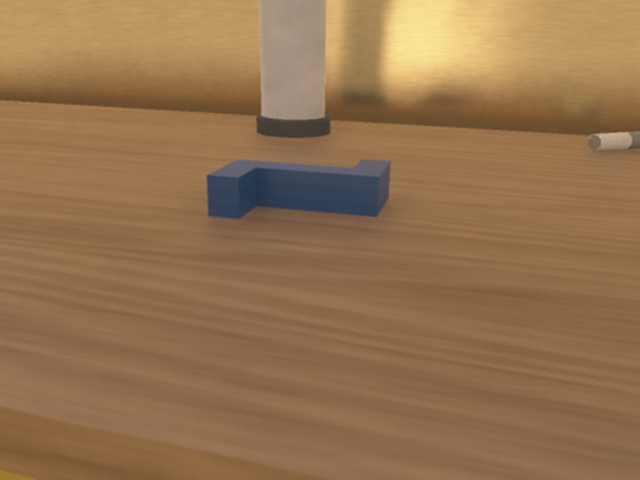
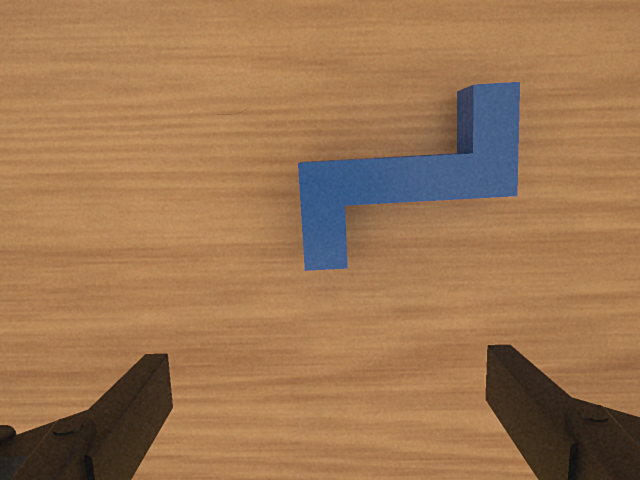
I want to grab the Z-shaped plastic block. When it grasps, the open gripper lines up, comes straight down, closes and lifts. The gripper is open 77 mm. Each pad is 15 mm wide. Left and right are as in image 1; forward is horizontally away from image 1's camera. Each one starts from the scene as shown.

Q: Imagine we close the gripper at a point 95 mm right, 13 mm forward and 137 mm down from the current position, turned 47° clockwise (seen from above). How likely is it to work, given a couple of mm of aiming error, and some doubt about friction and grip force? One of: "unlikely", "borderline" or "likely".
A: likely

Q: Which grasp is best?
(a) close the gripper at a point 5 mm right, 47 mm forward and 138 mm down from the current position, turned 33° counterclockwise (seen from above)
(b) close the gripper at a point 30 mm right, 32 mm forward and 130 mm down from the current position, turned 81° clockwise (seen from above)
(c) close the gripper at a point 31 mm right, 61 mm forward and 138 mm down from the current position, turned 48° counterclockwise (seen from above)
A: (b)

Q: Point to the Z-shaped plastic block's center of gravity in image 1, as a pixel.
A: (304, 187)
